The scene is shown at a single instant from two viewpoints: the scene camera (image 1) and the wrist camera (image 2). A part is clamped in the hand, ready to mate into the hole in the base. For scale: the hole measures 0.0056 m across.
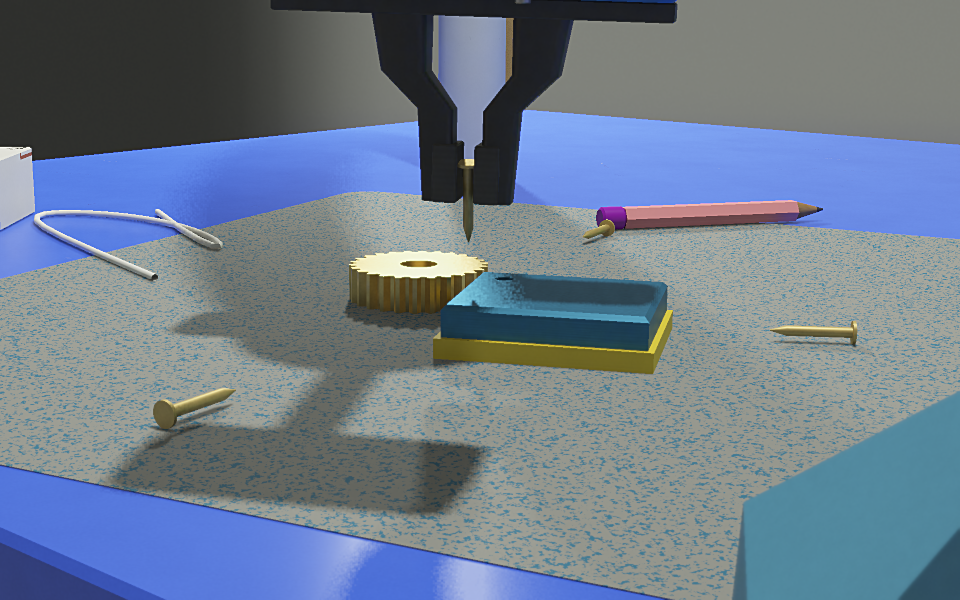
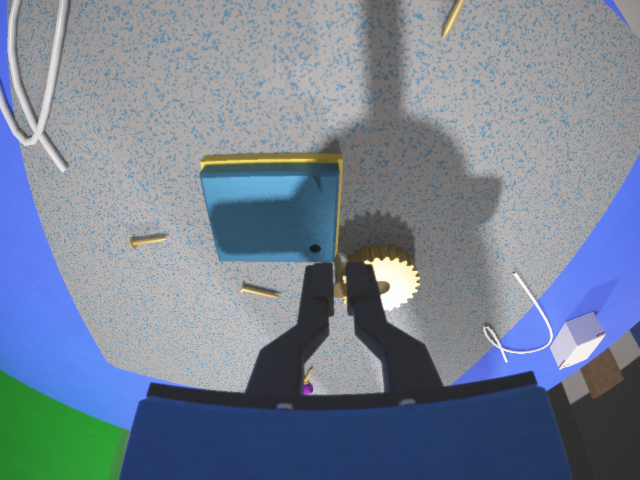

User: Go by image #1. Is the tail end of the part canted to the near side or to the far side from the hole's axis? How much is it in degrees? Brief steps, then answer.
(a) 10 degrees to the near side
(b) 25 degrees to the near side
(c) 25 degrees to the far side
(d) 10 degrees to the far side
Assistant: If it were straight, the part would be seen about 80° from end-on
It's seen about 70° from end-on
Its tail end leans 80 - 70 = 10° to the near side, so its tip points to the far side
So: a
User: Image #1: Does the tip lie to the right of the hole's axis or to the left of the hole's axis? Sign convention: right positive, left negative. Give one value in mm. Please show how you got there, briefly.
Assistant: Tip at (468, 242), hole at (504, 278)
Gap along the axis ≈ 13.2 mm
Pushed straight in, it lands at (468, 282)
Its miss has a component of 36.1 px left
Scale that way ≈ 3.06 px/mm
Offset = 36.1 / 3.06 = 11.8 mm
So: -11.8
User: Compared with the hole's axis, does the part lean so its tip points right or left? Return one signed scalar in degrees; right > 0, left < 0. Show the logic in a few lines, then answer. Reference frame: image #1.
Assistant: Tip at (468, 242)
20 mm back along its center line: (468, 182)
If it were straight, that would be at (469, 180)
The difference has a component of 0.8 px left
At about 3.14 px/mm, that's 0.8 / 3.14 = 0.3 mm
Its tail end leans asin(0.3 / 20) = 1° that way, so its tip points right
So: 1
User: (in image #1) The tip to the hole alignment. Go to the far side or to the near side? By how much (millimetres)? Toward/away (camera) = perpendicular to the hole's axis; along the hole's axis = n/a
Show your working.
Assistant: Image #1: tip at (468, 242), hole at (504, 278)
Image #2: tip at (337, 253), hole at (315, 249)
Let g be the gap along the axis, d the offset away from image #1's camera, and s the offset to the right in image #1
s ≈ -11.8 mm
In image #1 it looks 11.6 mm out along the axis: 0.98 g + 0.21 d = 11.6
In image #2 it looks 2.2 mm out along the axis: 0.66 g + 0.73 d + 0.16 s = 2.2
Solving: g = 13.2 mm, d = -6.3 mm
So: 6.3 mm to the far side
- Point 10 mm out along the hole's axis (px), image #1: (504, 248)
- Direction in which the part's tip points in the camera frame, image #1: [0.00, 0.93, 0.37]
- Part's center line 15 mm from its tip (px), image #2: (338, 273)
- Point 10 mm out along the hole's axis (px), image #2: (315, 262)
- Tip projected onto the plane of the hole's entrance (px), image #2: (335, 235)
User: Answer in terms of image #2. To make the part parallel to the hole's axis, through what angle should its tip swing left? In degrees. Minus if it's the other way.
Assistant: 1
